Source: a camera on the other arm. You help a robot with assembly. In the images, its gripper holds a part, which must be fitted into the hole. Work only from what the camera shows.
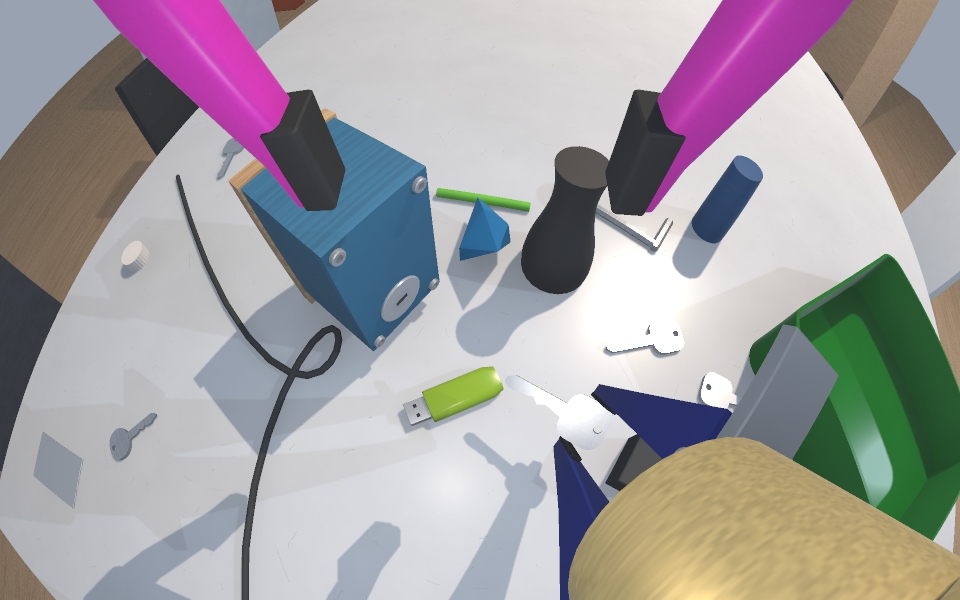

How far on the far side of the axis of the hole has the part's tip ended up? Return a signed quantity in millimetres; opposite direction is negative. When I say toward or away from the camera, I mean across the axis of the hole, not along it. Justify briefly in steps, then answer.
Leading end at [506, 378], hole at [401, 299]
Gap along the axis ≈ 65.4 mm
Pushed straight in, it lands at [402, 300]
Its miss has a component of 0.5 px to the far side
Scale that way ≈ 0.82 px/mm
Offset = 0.5 / 0.82 = 0.6 mm
So: 0.6

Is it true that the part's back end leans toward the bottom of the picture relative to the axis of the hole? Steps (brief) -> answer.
Leading end at [506, 378]
50 mm back along its center line: [602, 431]
If it were straight, that would be at [594, 441]
The difference has a component of 12.3 px toward the top of the picture
At about 2.25 px/mm, that's 12.3 / 2.25 = 5.5 mm
Its back end leans asin(5.5 / 50) = 6° that way, so its leading end points toward the bottom of the picture
So: no

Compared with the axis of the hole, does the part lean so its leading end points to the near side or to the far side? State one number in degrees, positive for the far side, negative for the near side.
7
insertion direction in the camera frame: [-0.79, -0.55, 0.27]
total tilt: 10°
